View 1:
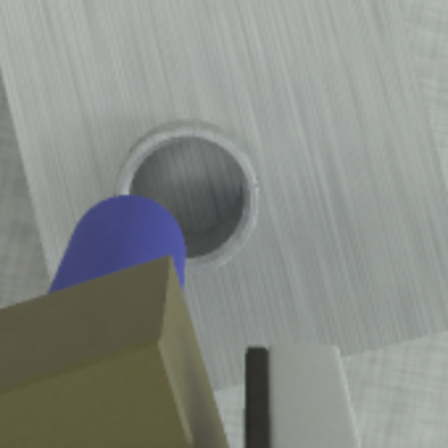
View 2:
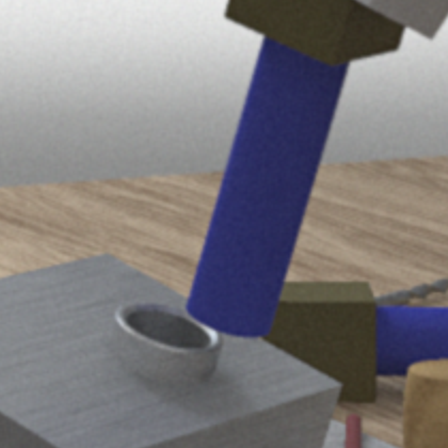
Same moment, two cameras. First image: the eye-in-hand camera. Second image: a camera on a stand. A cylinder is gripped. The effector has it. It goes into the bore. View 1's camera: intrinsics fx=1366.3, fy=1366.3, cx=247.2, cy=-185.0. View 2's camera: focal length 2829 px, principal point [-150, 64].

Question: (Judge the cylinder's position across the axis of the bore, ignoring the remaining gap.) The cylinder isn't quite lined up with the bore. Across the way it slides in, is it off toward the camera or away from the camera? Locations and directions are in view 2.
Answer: toward
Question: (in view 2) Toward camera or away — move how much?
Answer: 2 mm away from the camera.
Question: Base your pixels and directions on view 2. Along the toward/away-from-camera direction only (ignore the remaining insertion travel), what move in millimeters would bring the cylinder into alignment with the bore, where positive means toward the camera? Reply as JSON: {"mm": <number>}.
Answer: {"mm": -2}
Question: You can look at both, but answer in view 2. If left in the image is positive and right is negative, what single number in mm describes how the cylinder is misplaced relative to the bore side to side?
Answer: -12 mm
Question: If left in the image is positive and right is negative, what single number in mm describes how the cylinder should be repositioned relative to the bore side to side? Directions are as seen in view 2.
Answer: +12 mm
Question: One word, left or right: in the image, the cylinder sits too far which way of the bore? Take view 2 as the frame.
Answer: right
